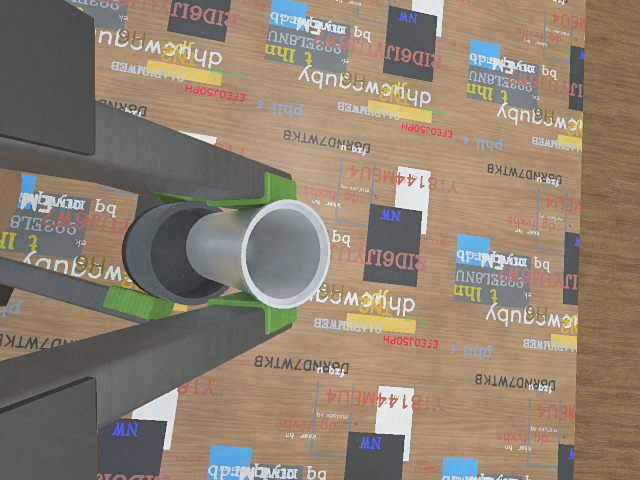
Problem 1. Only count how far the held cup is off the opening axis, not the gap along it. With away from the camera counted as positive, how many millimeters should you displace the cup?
-2.6 mm

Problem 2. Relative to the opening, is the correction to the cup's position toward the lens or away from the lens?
Toward the lens

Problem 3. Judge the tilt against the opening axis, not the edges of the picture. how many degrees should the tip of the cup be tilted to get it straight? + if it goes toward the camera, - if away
+1.9°

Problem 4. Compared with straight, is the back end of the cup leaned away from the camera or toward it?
Toward the camera

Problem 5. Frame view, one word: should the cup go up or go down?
down

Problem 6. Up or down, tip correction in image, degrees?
Down 1.5°

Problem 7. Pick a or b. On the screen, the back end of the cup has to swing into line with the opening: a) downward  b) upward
b
